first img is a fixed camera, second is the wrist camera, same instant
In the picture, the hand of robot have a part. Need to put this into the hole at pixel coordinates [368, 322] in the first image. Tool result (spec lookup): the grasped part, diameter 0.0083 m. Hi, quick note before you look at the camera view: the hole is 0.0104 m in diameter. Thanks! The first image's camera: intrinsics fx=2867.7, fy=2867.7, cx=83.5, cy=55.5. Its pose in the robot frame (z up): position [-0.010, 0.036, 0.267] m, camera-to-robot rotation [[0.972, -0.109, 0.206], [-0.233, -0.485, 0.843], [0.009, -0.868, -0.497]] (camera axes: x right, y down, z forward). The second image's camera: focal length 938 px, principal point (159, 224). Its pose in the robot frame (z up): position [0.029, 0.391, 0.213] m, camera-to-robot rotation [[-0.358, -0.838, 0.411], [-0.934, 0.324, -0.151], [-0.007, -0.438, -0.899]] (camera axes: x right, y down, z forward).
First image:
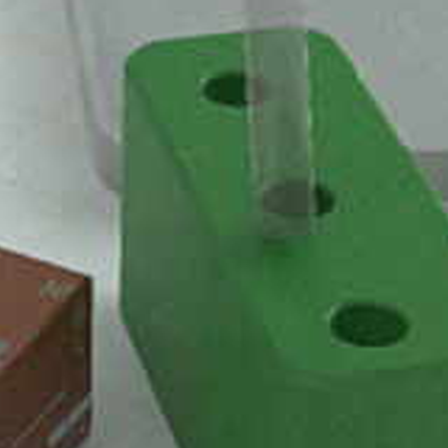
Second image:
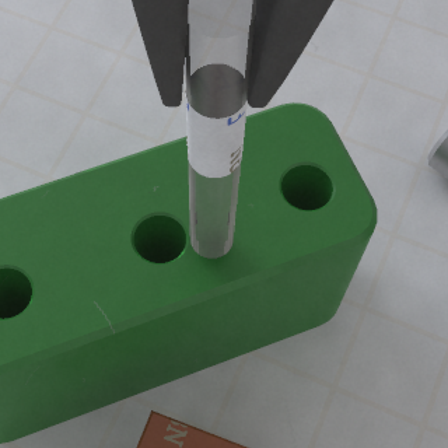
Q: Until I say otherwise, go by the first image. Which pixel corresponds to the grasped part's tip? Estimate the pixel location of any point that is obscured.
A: (285, 225)

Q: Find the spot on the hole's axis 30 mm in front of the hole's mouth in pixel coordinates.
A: (382, 130)

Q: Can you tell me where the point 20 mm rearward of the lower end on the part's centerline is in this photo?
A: (278, 99)

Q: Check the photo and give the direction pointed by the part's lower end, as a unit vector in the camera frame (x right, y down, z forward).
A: [0.08, 0.89, 0.46]

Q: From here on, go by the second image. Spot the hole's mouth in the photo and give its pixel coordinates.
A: (307, 186)

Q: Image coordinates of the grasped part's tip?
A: (211, 239)

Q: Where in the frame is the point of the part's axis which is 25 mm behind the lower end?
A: (213, 189)

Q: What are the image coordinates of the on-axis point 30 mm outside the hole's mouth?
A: (331, 103)

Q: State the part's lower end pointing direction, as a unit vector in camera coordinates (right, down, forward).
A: [0.04, 0.36, 0.93]

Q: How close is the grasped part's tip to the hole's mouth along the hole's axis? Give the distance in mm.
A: 1.6 mm

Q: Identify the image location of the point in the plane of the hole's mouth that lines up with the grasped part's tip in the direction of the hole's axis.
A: (211, 243)

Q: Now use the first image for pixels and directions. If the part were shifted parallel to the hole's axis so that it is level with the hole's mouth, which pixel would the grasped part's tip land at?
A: (284, 235)

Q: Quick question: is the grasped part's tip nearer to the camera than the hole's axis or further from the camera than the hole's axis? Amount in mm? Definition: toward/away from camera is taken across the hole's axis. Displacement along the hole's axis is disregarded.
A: 19.9 mm further

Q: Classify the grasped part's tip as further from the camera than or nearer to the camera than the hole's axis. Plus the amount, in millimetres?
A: 19.9 mm further

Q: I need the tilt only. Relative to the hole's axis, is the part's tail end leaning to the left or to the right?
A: left

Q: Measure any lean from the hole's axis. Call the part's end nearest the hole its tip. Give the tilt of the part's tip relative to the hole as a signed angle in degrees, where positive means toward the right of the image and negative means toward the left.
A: +5.1°

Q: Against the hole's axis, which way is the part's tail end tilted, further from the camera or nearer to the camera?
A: further

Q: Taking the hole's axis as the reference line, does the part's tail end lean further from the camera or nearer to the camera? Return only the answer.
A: further
